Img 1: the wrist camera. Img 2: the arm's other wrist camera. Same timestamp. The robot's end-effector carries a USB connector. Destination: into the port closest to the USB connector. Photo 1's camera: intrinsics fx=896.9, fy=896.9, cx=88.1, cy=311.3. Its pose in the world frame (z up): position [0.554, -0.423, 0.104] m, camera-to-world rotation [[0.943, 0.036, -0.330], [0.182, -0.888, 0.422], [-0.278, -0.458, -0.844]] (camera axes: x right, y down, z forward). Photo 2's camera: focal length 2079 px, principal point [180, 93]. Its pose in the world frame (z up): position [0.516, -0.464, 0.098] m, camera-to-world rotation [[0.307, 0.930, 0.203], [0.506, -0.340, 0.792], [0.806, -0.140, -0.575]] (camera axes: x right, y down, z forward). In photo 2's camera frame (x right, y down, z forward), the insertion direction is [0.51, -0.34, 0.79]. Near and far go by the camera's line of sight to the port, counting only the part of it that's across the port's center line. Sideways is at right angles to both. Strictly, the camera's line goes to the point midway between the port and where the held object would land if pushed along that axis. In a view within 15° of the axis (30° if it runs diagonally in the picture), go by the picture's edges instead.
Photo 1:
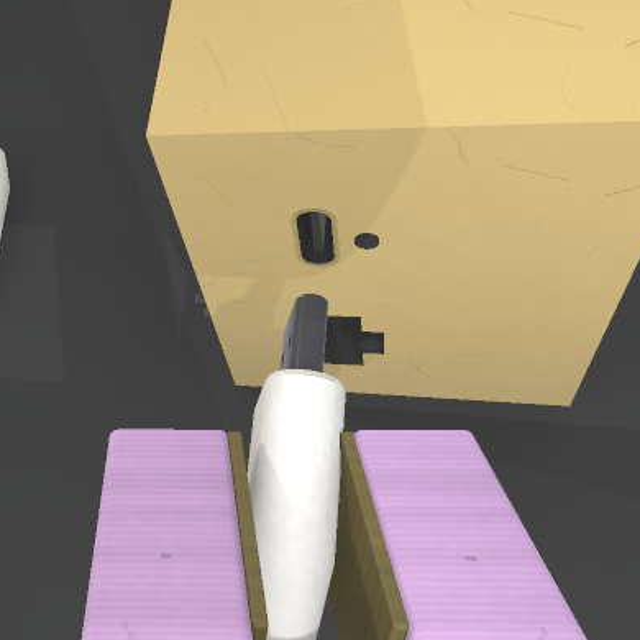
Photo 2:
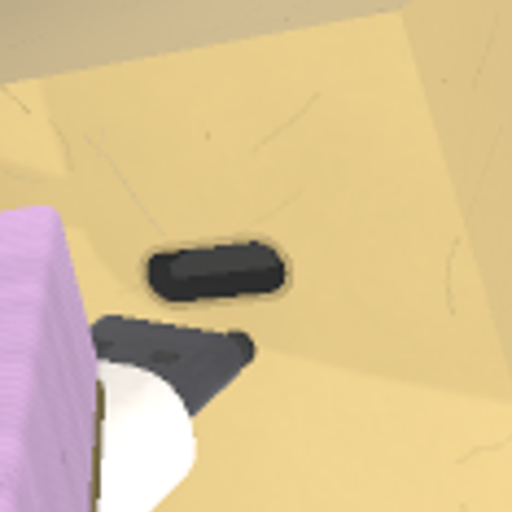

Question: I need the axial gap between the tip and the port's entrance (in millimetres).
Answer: 9

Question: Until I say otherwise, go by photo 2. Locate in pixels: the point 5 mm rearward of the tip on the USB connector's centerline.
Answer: [114, 392]

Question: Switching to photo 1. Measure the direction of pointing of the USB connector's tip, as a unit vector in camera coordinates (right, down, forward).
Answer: [0.18, -0.89, 0.42]

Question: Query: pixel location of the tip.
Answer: [305, 315]

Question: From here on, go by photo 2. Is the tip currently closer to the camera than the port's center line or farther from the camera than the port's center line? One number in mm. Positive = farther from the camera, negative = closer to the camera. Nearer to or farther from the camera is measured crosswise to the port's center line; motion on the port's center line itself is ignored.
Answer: -3

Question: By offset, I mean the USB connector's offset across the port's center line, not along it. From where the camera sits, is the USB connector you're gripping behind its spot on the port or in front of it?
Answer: In front

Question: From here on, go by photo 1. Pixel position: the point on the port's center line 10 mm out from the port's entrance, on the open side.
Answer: [306, 342]

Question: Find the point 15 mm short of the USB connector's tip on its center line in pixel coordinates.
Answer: [289, 497]

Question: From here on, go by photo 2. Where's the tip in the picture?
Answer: [170, 344]

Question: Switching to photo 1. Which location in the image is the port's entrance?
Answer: [315, 238]

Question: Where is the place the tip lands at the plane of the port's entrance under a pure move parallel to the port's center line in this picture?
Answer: [314, 221]

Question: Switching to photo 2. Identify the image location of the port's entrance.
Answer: [214, 272]

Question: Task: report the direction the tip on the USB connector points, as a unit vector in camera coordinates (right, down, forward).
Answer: [0.51, -0.34, 0.79]

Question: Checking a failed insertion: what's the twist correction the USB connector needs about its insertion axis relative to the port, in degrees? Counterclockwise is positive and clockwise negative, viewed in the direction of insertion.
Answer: 14°

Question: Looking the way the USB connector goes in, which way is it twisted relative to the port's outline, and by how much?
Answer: Clockwise, 14°

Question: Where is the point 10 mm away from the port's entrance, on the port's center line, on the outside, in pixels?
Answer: [111, 357]

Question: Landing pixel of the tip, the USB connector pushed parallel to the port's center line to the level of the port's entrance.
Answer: [259, 267]

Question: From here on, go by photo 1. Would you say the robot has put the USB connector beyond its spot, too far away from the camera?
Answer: No

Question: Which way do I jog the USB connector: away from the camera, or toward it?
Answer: away
